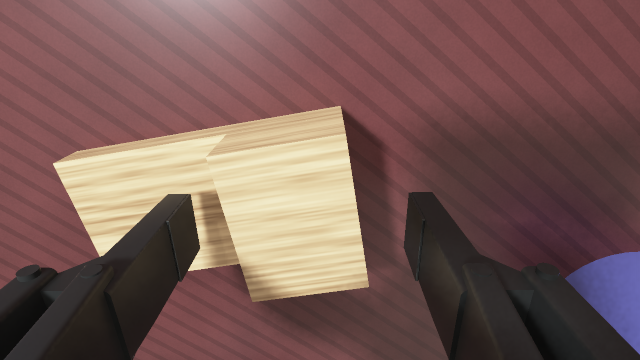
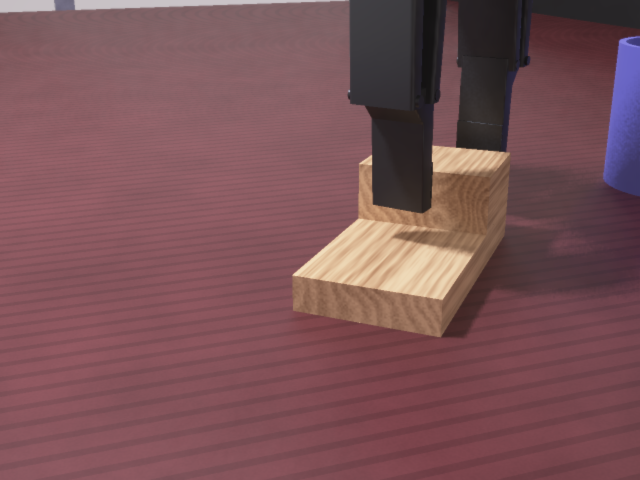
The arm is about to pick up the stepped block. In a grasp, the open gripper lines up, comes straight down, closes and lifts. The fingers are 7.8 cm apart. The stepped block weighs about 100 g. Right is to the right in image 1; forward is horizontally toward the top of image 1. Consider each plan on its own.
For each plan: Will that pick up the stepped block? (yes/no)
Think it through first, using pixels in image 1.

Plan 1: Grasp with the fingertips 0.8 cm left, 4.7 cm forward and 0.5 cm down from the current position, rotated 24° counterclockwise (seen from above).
Open fingertips: [174, 137] and [383, 39]
Their height above the table: 2.5 cm
Way in: clear.
The fingers overlap it by 1.6 cm from their tips.
They meet a corner or a slope.
That's too steep for friction to hold.
Answer: no

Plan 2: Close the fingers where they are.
Open fingertips: [195, 222] and [406, 220]
Their height above the table: 3.0 cm
Way in: clear.
The fingers overlap it by 1.1 cm from their tips.
Width at the pads: 4.7 cm
Once gripped, the pads press on it about 10° from head-on.
Weight: about 100 g
Center of mass: [247, 202], 2.2 cm horizontally from the middle of where it's gripped
The pads can hold that.
Answer: yes

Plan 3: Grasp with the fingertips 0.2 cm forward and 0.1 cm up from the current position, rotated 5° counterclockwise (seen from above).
Open fingertips: [196, 225] and [407, 206]
Their height above the table: 3.1 cm
Way in: clear.
The fingers overlap it by 1.0 cm from their tips.
Width at the pads: 4.4 cm
Once gripped, the pads press on it head-on.
Weight: about 100 g
Center of mass: [247, 202], 2.2 cm horizontally from the middle of where it's gripped
The pads can hold that.
Answer: yes
